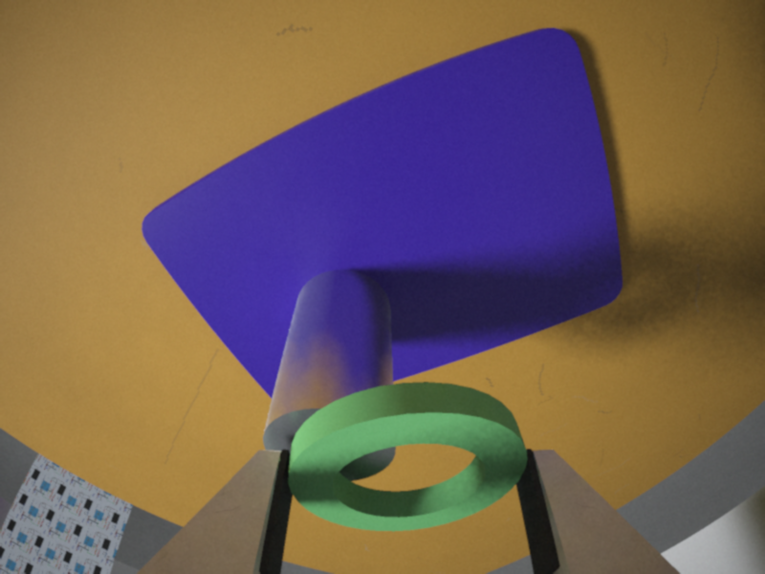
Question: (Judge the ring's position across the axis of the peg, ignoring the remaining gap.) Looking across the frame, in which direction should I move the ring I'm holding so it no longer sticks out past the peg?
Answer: To the left.
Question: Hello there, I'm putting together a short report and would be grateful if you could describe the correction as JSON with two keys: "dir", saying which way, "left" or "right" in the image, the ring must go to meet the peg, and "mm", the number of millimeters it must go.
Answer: {"dir": "left", "mm": 12.4}
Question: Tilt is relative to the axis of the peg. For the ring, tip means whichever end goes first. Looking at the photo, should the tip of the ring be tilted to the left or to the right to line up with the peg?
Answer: To the right.
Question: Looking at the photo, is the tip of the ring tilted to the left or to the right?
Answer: To the left.
